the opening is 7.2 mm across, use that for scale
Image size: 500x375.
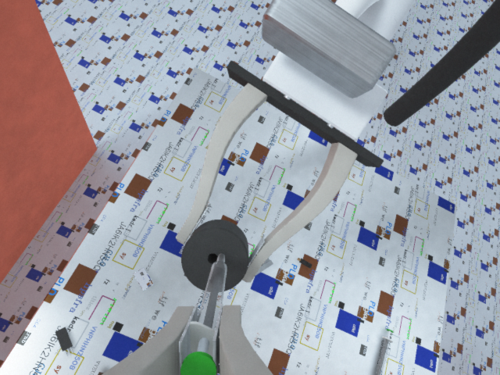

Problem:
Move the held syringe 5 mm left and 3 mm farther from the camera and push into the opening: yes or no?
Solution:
Yes. It's already straight, so go ahead.
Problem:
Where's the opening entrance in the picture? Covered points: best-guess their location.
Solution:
(212, 258)
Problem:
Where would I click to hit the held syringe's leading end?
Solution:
(221, 256)
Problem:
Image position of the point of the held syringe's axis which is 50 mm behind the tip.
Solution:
(215, 289)
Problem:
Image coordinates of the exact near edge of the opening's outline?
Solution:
(214, 253)
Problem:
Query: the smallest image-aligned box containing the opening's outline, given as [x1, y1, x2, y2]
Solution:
[207, 253, 218, 263]
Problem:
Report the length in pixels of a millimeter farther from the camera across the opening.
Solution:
1.5
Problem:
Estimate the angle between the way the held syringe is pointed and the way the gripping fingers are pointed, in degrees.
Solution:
7°
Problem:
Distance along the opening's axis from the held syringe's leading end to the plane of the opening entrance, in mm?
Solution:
1 mm
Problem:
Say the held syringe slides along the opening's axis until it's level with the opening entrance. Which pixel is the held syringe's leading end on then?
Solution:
(221, 256)
